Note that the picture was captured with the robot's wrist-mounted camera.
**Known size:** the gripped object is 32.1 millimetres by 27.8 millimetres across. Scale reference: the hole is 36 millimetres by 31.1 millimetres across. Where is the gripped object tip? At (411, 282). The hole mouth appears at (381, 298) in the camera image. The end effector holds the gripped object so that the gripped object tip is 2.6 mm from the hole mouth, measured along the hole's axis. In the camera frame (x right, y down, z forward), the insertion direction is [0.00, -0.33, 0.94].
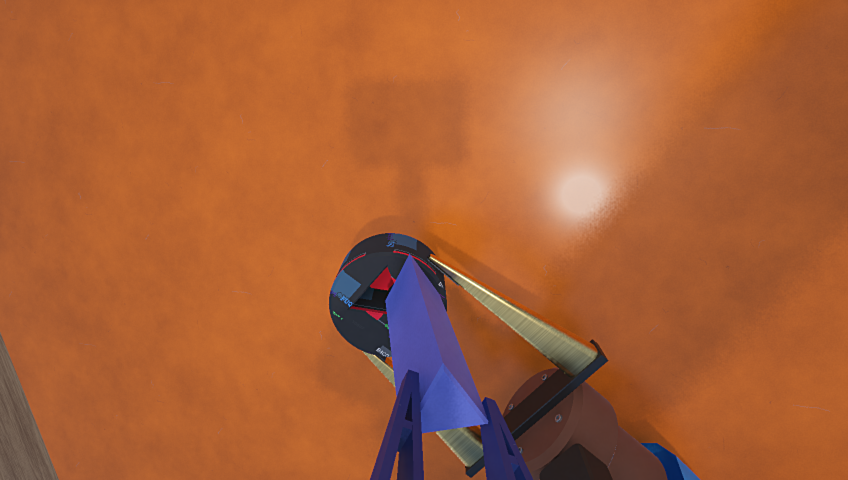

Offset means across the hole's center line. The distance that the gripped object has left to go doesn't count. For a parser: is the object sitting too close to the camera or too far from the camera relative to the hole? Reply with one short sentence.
It is too close to the camera.
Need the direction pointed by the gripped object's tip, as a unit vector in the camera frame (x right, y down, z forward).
[-0.14, -0.30, 0.94]
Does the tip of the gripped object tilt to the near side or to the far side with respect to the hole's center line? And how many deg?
far side, 2.7°
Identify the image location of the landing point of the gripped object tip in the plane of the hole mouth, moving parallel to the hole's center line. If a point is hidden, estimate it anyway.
(411, 280)
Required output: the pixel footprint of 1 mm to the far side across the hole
1.5
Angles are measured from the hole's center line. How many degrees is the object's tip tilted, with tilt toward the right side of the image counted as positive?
-7.5°
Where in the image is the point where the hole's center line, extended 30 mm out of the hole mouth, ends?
(376, 325)
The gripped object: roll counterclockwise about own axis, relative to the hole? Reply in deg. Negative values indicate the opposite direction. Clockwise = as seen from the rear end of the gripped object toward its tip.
13.3
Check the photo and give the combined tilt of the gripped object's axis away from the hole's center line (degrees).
8.0°
